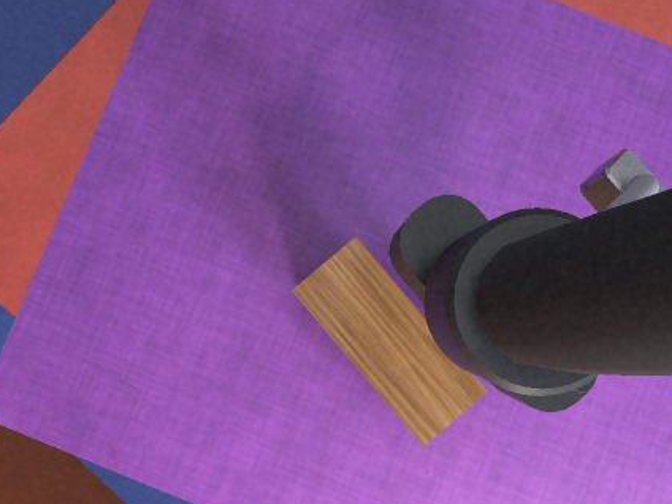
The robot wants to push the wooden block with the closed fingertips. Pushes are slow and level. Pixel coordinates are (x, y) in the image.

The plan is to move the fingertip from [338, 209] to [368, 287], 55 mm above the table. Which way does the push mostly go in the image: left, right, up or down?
down

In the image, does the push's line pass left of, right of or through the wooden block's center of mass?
Through it

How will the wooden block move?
It slides along with almost no turn.
